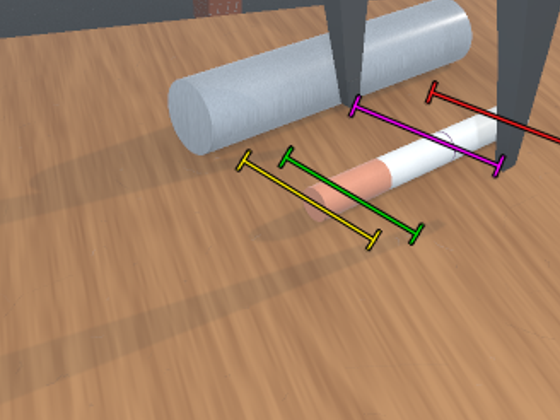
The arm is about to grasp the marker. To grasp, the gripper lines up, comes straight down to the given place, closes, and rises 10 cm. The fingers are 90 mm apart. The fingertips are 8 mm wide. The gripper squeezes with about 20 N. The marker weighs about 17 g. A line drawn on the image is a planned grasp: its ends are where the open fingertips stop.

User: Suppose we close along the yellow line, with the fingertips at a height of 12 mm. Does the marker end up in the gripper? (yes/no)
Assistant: no
